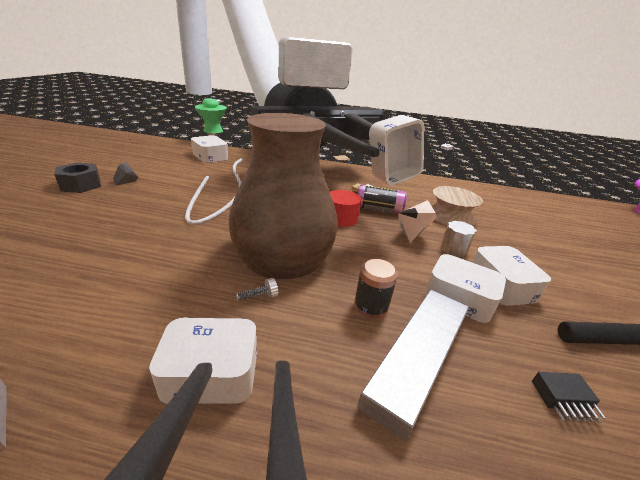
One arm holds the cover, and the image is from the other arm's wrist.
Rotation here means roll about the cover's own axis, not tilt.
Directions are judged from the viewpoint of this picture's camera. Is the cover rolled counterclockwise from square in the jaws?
yes

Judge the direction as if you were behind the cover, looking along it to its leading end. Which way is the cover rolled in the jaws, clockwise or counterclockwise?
clockwise

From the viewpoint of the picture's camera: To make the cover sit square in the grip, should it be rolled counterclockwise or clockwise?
clockwise
